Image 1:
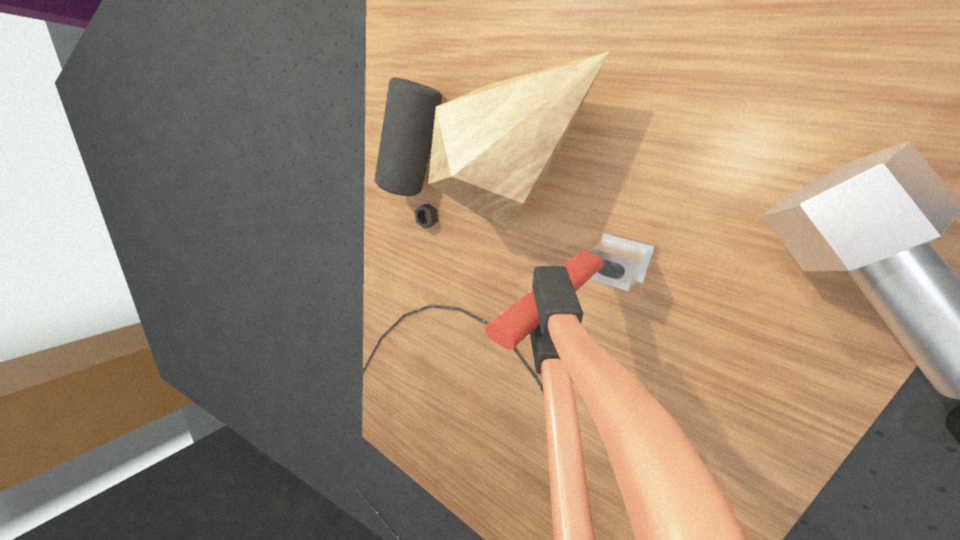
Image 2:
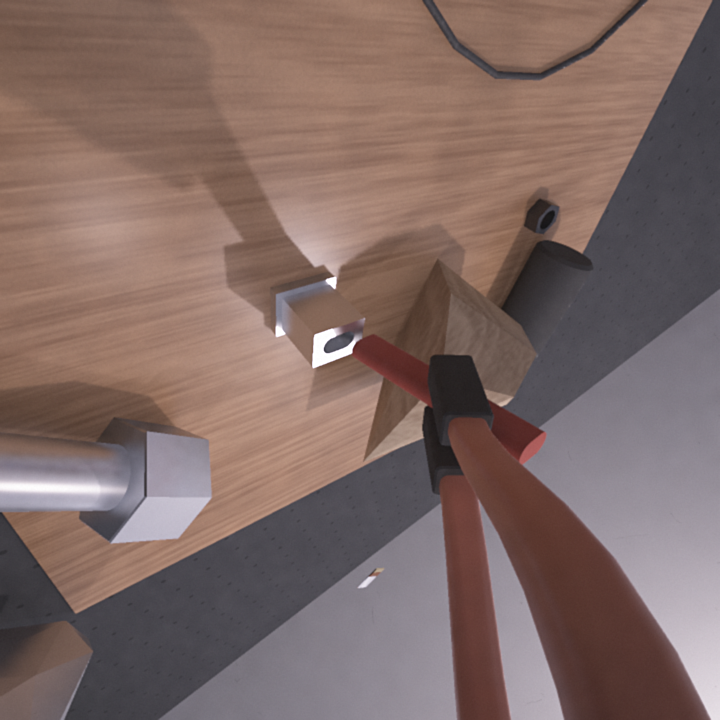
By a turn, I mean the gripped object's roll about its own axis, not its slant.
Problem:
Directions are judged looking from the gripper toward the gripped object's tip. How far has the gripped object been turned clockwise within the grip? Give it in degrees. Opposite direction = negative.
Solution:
0

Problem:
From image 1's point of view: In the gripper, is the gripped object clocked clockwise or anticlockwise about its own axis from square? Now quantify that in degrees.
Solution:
0°
